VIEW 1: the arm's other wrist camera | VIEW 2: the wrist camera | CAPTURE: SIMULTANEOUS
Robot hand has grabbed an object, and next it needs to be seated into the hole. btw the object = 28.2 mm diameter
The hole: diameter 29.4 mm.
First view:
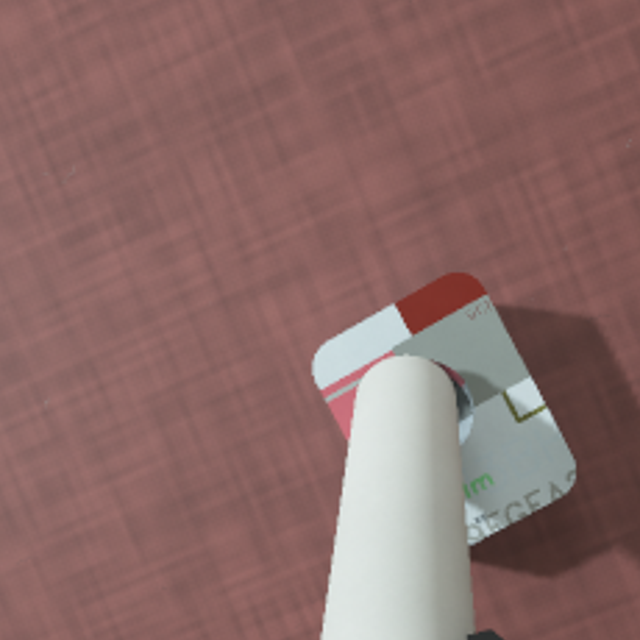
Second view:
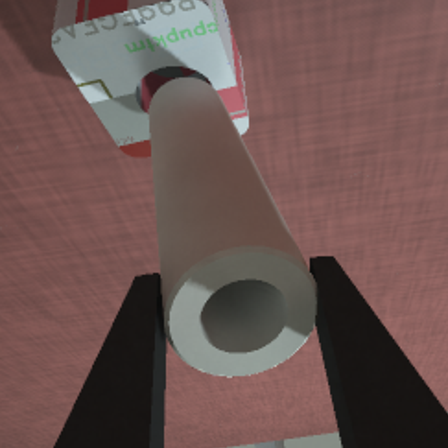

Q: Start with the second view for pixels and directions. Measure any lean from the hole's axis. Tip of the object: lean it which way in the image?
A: Right
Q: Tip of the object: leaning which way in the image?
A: Left
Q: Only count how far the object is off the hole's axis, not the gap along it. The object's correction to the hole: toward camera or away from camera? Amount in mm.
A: Toward camera, 2.6 mm.
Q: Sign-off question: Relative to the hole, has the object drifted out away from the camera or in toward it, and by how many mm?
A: Out away from the camera, 2.6 mm
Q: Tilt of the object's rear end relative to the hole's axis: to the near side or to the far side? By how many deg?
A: Near side, 30°
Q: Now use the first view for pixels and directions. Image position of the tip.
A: (405, 403)
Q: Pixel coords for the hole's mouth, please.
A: (422, 411)
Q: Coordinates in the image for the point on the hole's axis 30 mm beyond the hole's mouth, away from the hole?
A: (418, 401)
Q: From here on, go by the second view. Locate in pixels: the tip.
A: (187, 114)
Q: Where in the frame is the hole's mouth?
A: (175, 95)
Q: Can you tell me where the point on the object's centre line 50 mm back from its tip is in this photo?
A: (201, 163)
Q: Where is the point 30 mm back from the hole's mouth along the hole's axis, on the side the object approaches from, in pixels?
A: (177, 158)
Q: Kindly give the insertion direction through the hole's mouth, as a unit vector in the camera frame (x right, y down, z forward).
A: [-0.11, -0.82, 0.57]
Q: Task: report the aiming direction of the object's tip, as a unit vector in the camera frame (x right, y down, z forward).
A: [-0.20, -0.41, 0.89]
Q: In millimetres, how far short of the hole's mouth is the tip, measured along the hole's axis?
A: 7.3 mm
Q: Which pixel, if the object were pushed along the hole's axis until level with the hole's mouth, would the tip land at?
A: (186, 100)
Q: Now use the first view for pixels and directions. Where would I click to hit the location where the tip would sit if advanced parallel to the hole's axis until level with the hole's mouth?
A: (407, 405)
